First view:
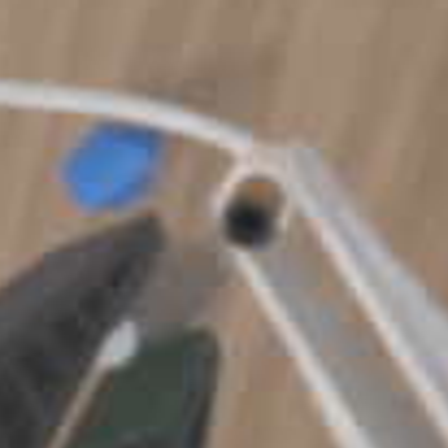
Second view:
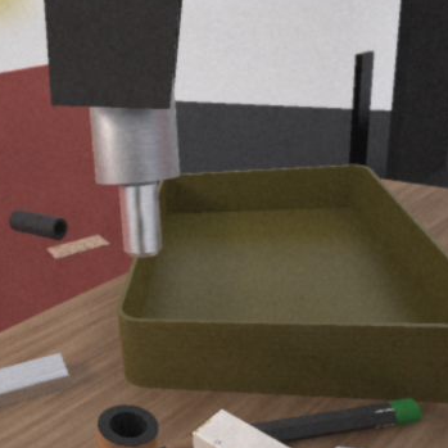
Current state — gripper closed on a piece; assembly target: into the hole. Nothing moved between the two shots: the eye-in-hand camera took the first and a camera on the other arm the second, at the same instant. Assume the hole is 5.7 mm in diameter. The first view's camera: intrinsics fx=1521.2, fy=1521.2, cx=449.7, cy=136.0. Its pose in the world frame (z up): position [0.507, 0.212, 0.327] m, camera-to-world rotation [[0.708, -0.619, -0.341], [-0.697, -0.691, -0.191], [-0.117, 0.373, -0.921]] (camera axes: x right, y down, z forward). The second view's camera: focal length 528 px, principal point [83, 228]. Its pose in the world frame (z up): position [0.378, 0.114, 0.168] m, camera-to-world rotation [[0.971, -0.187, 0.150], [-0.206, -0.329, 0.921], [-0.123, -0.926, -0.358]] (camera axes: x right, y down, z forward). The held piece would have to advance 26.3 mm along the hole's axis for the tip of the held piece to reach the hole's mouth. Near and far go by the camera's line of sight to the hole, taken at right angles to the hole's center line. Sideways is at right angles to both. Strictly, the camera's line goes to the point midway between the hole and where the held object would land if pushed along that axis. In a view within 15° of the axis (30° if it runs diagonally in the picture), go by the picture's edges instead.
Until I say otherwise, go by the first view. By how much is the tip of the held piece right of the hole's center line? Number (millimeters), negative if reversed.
-3.0
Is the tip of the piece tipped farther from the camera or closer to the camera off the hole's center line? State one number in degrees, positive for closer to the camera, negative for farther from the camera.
0
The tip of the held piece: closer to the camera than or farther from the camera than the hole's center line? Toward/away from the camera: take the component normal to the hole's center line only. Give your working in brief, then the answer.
The first view: tip at [211, 254], hole at [247, 224]
The second view: tip at [143, 254], hole at [127, 424]
Let g be the gap along the axis, d the offset away from the first view's camera, and s the offset to the right in the first view
s ≈ -3.0 mm
In the first view it looks 6.0 mm out along the axis: 0.37 g + 0.93 d + 0.02 s = 6.0
In the second view it looks 23.3 mm out along the axis: 0.77 g - 0.4 d - 0.5 s = 23.3
Solving: g = 26.3 mm, d = -3.9 mm
Answer: closer
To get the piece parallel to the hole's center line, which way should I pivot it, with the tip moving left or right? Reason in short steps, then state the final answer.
Tip at [211, 254]
30 mm back along its center line: [128, 319]
If it were straight, that would be at [170, 340]
The difference has a component of 47.8 px left
At about 8.06 px/mm, that's 47.8 / 8.06 = 5.9 mm
Its tail end leans asin(5.9 / 30) = 11° that way, so its tip points right
Answer: left
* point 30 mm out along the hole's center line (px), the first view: [216, 295]
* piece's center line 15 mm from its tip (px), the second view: [135, 150]
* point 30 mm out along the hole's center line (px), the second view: [136, 241]
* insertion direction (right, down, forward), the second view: [-0.01, 0.94, 0.33]
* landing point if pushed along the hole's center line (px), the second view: [135, 405]
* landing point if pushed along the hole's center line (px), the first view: [239, 195]
